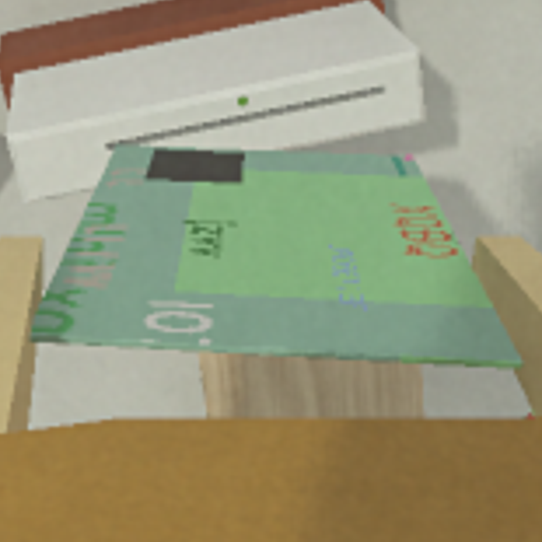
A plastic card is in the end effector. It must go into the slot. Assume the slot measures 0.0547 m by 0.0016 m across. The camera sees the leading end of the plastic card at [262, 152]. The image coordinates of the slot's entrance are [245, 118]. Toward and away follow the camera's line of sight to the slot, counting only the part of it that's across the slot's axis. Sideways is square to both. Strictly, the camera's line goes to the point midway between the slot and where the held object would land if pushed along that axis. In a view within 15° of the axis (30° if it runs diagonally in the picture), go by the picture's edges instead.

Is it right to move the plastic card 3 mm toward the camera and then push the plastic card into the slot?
Not yet. Tilt the plastic card's tail end 5 degrees right and 10 degrees away from the camera, pivoting on its leading end. Roll it 12 degrees counterclockwise, as seen from its tail end. Then make that move, and push it straight in.

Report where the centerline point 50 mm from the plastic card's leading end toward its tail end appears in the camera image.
[265, 242]

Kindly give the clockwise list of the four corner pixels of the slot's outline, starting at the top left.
[109, 142], [381, 86], [382, 93], [111, 150]

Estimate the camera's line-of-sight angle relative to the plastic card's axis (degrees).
15 degrees

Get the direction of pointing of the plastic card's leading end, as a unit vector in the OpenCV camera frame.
[0.10, -0.29, 0.95]

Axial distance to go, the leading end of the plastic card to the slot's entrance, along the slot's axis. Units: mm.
12 mm

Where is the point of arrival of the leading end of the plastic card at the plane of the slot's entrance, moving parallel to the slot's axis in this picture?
[253, 130]
